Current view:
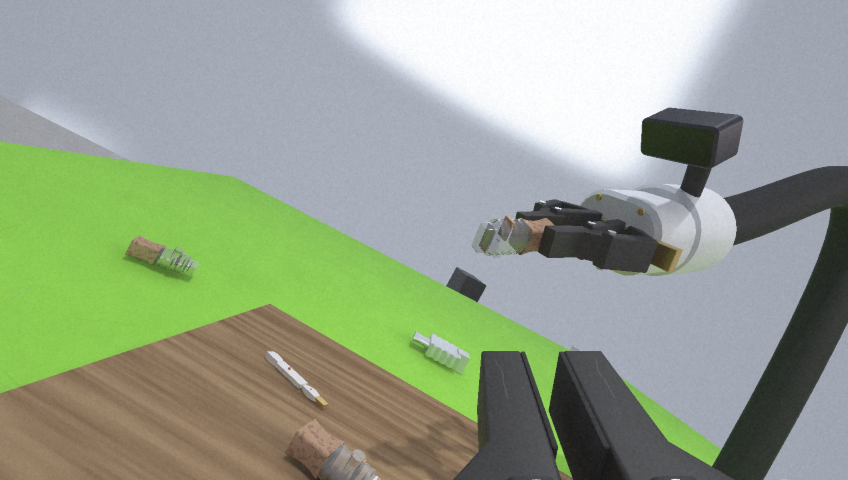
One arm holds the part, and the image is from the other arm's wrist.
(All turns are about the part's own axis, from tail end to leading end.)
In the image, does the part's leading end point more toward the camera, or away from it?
Toward
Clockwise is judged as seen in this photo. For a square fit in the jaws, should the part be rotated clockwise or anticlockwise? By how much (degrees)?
Anticlockwise, 15.2°
